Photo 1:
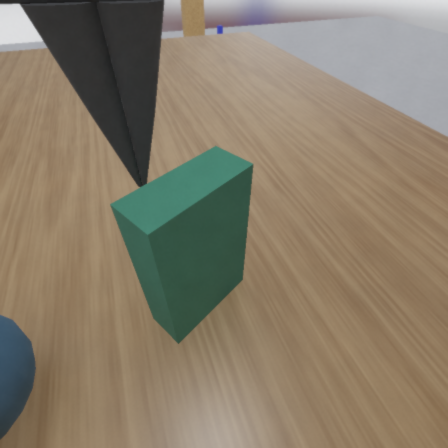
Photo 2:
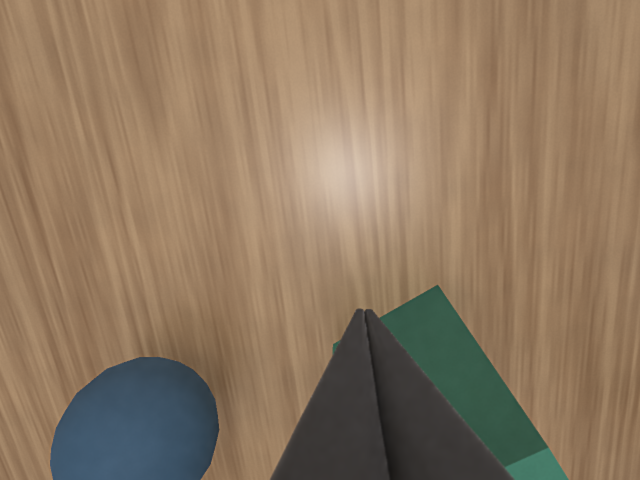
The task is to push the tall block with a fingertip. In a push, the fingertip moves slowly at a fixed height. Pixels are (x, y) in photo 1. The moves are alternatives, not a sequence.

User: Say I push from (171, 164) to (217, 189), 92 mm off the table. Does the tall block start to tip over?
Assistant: Yes.

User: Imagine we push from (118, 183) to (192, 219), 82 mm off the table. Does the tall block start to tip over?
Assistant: Yes.
